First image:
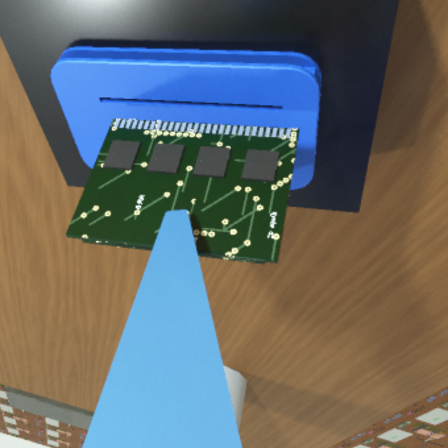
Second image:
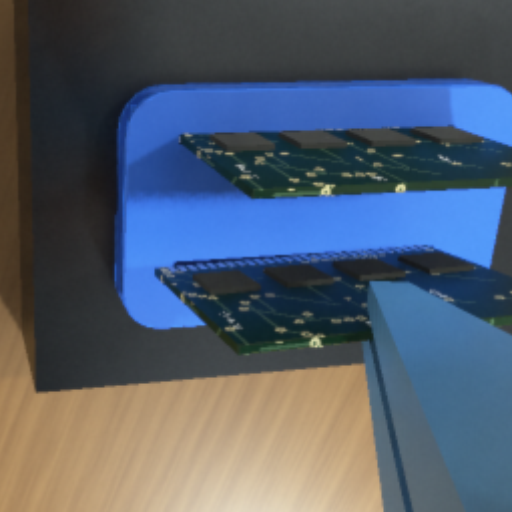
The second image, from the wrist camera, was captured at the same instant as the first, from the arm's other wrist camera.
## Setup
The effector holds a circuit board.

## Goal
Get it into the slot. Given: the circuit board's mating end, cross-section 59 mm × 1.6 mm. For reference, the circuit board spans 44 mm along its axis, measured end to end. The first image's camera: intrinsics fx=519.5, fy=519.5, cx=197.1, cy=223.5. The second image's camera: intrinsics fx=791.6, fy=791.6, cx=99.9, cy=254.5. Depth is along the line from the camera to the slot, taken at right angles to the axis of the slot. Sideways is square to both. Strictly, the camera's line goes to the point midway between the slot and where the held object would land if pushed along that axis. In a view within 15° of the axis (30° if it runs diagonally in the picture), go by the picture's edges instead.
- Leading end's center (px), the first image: (202, 124)
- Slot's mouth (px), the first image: (187, 104)
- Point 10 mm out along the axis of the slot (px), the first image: (179, 125)
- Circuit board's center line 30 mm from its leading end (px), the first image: (179, 204)
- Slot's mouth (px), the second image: (307, 257)
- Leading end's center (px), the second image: (294, 259)
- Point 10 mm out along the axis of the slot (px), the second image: (328, 275)
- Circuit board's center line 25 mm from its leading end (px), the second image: (357, 294)
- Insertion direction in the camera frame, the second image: [-0.19, -0.35, 0.92]
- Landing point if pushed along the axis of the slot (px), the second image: (281, 248)
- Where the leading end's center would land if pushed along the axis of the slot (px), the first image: (206, 111)
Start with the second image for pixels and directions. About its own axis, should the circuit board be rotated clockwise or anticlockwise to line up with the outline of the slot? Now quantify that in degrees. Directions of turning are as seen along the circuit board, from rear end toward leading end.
Clockwise, 1°
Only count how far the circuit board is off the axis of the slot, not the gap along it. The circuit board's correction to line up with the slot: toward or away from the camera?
Away
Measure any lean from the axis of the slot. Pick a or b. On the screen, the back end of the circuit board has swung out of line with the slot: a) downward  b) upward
b
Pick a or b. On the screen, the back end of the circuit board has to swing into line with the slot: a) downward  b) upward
a
